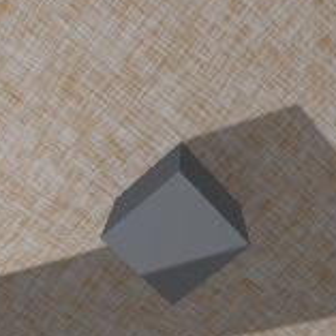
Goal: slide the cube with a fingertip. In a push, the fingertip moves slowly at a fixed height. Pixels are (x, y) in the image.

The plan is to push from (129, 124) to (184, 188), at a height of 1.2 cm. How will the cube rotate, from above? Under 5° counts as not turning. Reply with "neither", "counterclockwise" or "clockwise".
clockwise
